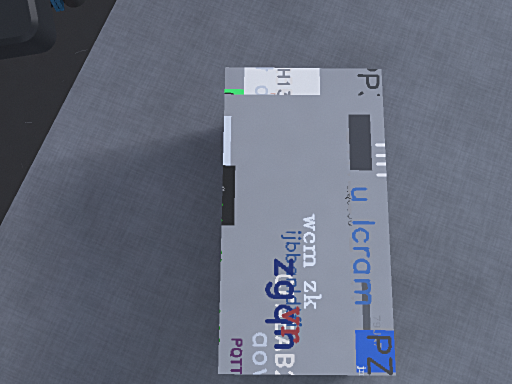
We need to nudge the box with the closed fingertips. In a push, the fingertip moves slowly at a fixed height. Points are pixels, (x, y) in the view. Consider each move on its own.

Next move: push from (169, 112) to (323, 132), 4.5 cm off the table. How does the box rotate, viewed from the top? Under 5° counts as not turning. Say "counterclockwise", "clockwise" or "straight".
clockwise

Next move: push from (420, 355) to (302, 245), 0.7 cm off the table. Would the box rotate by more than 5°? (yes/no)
yes
